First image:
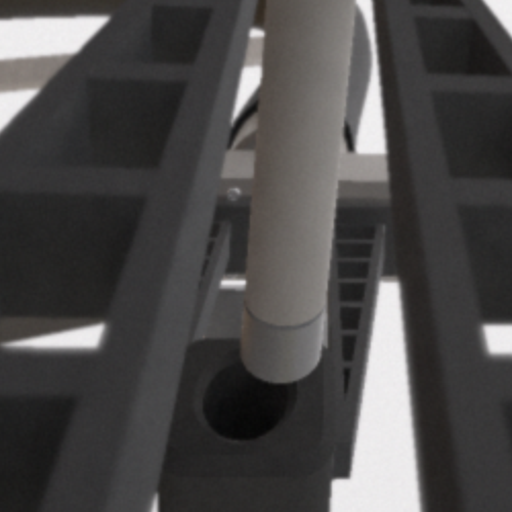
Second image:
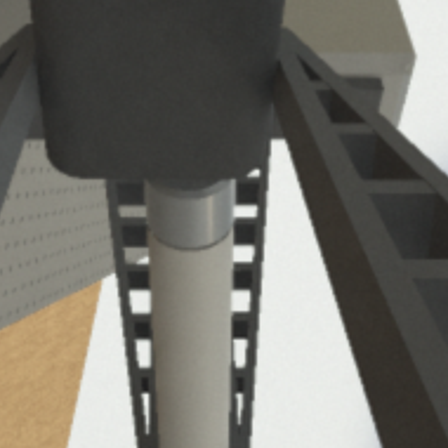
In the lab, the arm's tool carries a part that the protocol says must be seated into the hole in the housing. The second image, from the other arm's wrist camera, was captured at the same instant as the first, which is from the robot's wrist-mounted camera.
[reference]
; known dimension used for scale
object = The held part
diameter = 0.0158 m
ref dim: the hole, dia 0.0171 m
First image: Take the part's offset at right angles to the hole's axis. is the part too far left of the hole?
no

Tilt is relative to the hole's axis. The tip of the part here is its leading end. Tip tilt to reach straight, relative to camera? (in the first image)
5.8° away from the camera.

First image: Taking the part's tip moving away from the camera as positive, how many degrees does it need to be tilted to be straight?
5.8°

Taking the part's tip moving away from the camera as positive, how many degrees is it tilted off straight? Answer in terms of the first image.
-5.8°

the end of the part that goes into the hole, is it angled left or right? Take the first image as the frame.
left

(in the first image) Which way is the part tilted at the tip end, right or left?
Left
